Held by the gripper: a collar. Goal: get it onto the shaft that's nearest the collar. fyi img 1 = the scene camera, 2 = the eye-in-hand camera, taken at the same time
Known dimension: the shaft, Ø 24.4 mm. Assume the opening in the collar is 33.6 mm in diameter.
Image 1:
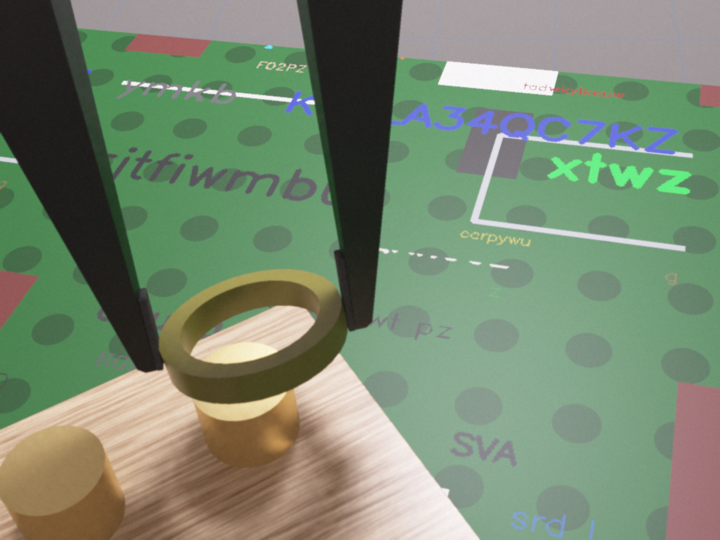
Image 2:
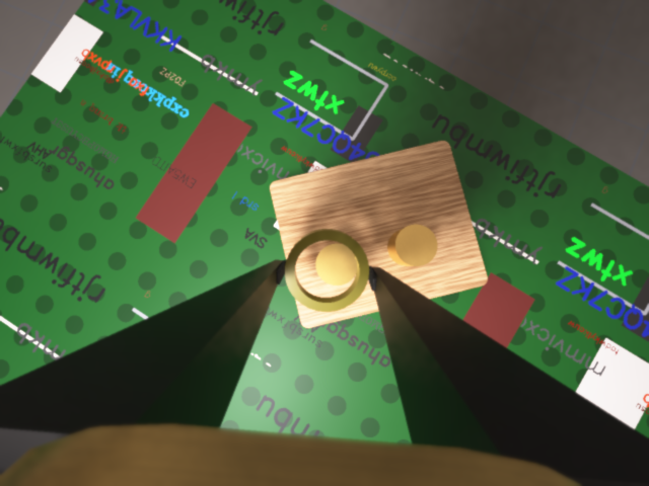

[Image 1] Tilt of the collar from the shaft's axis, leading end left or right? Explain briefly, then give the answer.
Leading end at (257, 345)
10 mm back along its center line: (247, 311)
If it were straight, that would be at (251, 316)
The difference has a component of 2.6 px left
At about 4.34 px/mm, that's 2.6 / 4.34 = 0.6 mm
Its rear end leans asin(0.6 / 10) = 3° that way, so its leading end points right
Answer: Right

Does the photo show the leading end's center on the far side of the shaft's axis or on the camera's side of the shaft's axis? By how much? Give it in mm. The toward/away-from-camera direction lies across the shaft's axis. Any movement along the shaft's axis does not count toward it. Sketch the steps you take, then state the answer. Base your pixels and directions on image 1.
Leading end at (257, 345), shaft at (240, 380)
Gap along the axis ≈ 8.0 mm
Pushed straight on, it lands at (262, 367)
Its miss has a component of 6.9 px away from the camera
Scale that way ≈ 3.11 px/mm
Offset = 6.9 / 3.11 = 2.2 mm
Answer: Far side, 2.2 mm

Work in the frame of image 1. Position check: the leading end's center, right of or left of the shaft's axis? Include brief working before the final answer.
Leading end at (257, 345), shaft at (240, 380)
Gap along the axis ≈ 8.0 mm
Pushed straight on, it lands at (262, 367)
Its miss has a component of 24.5 px right
Scale that way ≈ 4.16 px/mm
Offset = 24.5 / 4.16 = 5.9 mm
Answer: Right

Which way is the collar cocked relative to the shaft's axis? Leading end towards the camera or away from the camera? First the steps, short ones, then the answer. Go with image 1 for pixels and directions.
If it were straight, the collar would be seen about 43° from end-on
It's seen about 57° from end-on
Its rear end leans 57 - 43 = 14° away from the camera, so its leading end points towards the camera
Answer: Towards
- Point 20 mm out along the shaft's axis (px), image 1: (226, 323)
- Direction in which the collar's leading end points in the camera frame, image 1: [0.19, 0.84, 0.50]
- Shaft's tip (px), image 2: (336, 264)
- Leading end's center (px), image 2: (326, 268)
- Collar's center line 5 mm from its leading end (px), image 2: (327, 270)
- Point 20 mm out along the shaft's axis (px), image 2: (338, 264)
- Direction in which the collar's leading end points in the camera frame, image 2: [-0.04, -0.19, 0.98]
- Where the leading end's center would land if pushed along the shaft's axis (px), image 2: (326, 268)

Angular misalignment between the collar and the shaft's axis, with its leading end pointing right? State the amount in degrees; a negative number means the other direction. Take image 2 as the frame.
-3

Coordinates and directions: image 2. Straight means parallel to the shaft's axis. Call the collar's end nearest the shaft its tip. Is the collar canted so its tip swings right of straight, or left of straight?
Left
